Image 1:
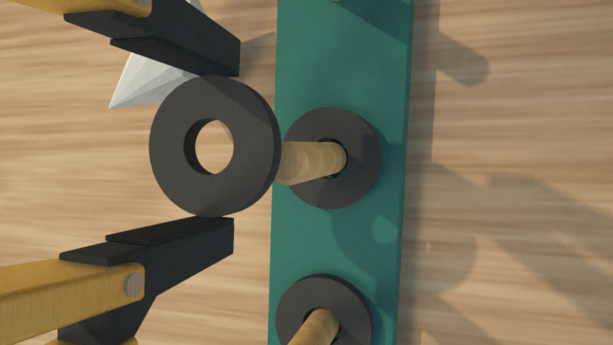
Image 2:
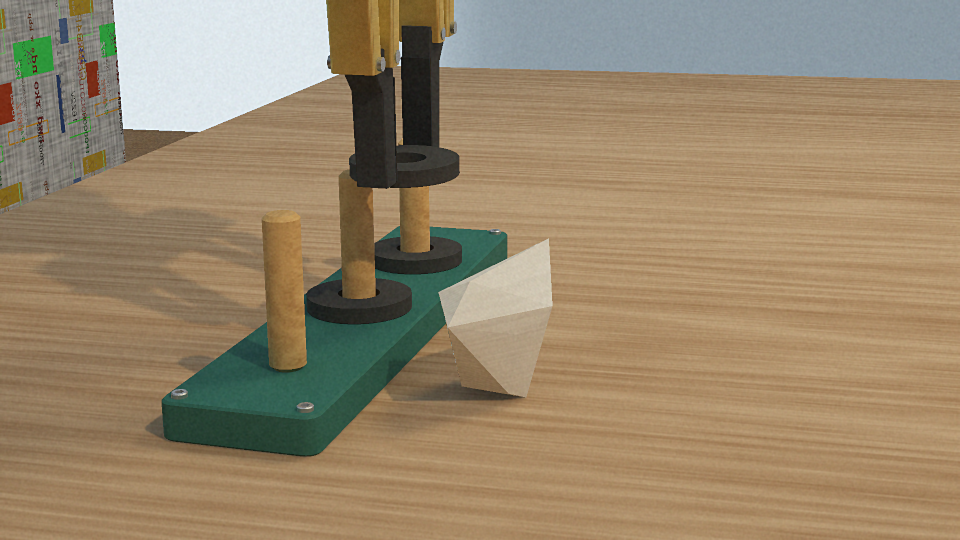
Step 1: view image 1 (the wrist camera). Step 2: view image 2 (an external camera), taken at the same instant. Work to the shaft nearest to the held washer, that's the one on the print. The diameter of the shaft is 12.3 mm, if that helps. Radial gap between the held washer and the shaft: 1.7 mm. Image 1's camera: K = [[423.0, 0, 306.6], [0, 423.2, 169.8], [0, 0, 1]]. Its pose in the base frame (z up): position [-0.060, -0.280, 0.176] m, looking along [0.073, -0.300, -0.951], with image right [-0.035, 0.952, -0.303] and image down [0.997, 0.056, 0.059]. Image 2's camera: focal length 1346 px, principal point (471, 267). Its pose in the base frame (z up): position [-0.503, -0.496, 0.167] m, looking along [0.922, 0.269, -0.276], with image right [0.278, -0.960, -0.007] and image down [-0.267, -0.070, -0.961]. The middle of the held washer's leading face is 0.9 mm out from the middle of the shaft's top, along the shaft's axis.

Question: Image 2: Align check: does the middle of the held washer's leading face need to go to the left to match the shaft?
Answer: Yes
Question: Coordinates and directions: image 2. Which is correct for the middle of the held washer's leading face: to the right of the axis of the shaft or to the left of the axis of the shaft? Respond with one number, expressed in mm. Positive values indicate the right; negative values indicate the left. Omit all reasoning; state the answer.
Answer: 17.8
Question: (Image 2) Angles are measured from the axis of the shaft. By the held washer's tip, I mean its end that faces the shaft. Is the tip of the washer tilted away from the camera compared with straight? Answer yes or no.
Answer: yes
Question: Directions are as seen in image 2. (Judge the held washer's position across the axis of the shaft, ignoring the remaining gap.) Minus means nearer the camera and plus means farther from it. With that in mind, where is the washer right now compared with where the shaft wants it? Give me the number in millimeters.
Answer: -10.6 mm
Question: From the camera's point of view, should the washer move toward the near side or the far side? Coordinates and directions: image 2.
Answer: Toward the far side.
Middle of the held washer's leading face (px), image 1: (219, 147)
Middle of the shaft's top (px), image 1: (285, 163)
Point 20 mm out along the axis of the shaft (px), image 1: (255, 167)
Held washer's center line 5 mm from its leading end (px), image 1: (209, 146)
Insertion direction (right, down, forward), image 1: [0.30, -0.06, 0.95]
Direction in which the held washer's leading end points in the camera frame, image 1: [0.31, -0.02, 0.95]
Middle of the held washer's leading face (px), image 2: (404, 174)
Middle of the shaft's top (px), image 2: (355, 171)
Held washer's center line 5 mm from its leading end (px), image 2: (404, 160)
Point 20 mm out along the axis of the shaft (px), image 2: (353, 116)
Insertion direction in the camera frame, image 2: [0.01, 0.96, 0.28]
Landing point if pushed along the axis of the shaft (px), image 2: (404, 176)
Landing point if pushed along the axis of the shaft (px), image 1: (220, 147)
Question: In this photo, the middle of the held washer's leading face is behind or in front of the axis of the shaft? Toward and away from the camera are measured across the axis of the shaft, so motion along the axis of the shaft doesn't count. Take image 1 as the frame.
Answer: Behind
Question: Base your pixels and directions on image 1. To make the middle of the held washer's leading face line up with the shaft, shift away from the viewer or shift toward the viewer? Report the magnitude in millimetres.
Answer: 19.9 mm toward
